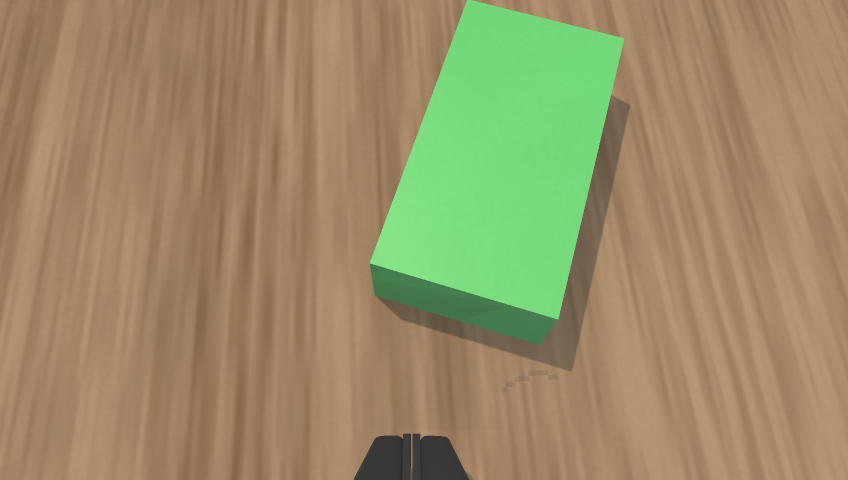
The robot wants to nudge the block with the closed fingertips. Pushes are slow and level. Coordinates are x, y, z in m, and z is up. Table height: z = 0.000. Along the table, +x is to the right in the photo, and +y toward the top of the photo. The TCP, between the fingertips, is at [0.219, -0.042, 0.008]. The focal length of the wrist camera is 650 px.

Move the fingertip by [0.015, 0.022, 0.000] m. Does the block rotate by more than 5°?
Yes.

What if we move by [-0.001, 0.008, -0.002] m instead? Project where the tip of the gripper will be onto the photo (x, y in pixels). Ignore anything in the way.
[402, 380]
